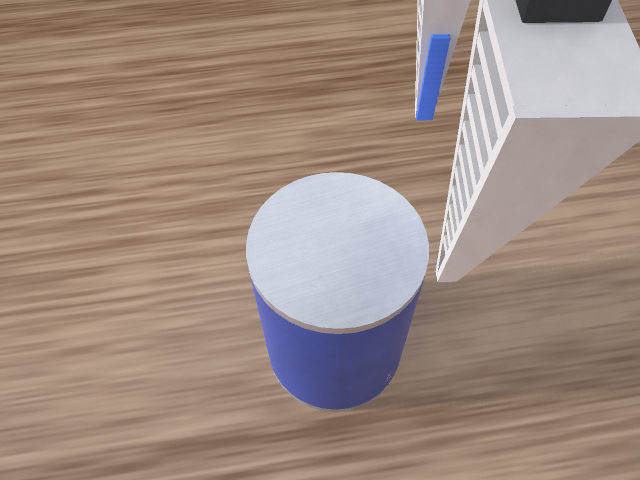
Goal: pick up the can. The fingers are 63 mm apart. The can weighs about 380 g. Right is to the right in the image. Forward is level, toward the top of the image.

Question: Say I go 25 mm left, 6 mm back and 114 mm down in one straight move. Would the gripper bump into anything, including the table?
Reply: Yes
